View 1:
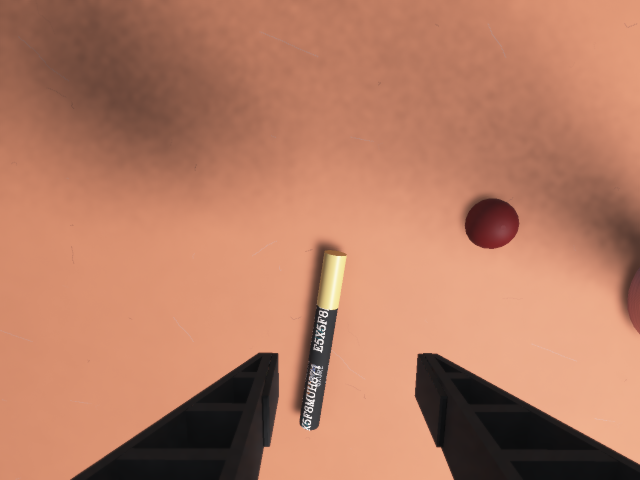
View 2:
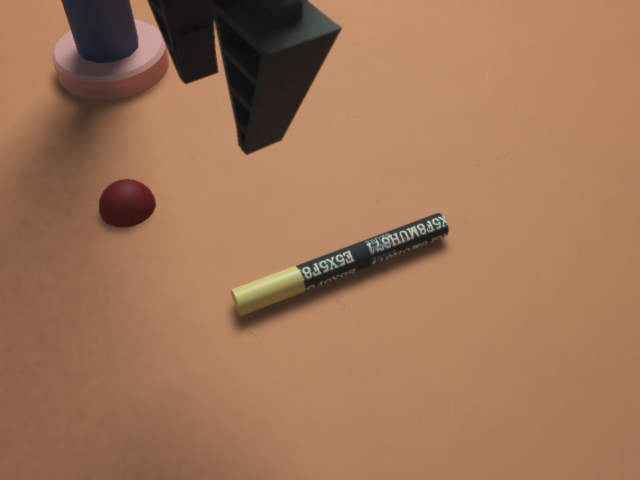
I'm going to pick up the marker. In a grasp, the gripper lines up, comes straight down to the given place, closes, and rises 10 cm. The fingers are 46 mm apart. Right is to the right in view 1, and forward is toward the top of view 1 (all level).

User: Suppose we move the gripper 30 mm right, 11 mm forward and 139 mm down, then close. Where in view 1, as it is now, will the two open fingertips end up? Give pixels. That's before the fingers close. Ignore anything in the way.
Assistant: (342, 249) and (405, 249)

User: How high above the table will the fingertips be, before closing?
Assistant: 6 mm

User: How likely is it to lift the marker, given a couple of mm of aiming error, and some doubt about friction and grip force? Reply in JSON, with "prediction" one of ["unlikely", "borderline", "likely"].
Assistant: {"prediction": "unlikely"}

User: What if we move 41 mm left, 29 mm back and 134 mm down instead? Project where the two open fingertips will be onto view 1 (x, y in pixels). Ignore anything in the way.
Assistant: (244, 305) and (307, 305)

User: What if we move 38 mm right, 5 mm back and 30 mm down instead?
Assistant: (376, 345) and (485, 345)

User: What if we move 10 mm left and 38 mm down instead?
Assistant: (266, 325) and (370, 325)

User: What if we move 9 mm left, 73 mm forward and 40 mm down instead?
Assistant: (264, 156) and (377, 157)

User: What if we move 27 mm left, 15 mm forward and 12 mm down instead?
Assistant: (206, 317) and (333, 318)

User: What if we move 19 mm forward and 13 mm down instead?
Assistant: (281, 305) and (408, 305)

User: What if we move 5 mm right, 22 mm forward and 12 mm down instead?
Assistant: (295, 299) and (423, 300)

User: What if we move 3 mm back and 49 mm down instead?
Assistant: (290, 321) and (387, 321)
